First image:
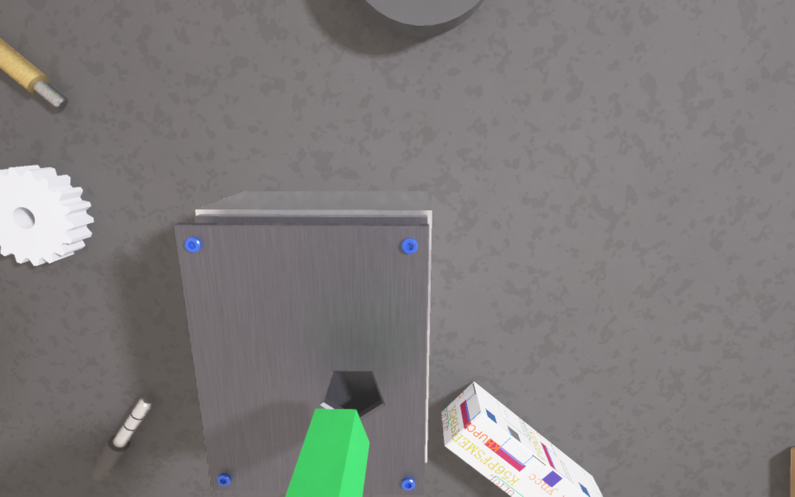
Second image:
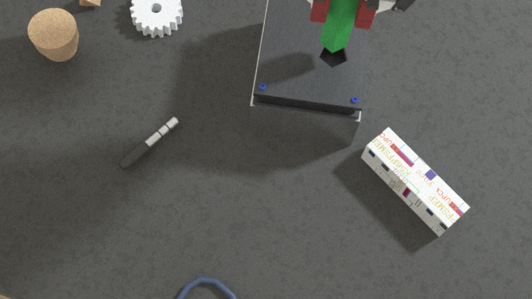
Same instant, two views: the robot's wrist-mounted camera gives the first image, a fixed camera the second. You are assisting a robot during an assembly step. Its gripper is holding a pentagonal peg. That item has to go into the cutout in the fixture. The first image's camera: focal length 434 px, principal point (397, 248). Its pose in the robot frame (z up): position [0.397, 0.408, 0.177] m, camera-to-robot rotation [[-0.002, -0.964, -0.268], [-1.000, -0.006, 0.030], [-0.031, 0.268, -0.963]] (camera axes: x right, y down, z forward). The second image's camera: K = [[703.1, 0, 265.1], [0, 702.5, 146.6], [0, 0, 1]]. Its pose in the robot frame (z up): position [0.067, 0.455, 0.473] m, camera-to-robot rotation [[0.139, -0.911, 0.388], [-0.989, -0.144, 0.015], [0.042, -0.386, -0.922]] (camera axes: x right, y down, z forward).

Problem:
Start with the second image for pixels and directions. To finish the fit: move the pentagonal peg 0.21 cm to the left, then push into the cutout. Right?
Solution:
No. That move goes the wrong way. Shift the pentagonal peg 0.21 cm to the right. Then slide it straight in.
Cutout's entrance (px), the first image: (352, 396)
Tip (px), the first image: (336, 432)
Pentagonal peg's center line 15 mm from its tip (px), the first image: (326, 474)
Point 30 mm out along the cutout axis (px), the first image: (336, 468)
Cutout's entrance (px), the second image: (333, 54)
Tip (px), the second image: (333, 40)
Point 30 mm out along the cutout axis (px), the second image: (339, 30)
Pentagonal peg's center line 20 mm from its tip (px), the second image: (337, 24)
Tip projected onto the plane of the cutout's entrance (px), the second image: (330, 53)
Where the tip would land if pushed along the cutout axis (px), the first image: (345, 396)

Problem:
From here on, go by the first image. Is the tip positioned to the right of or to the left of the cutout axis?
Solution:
Left
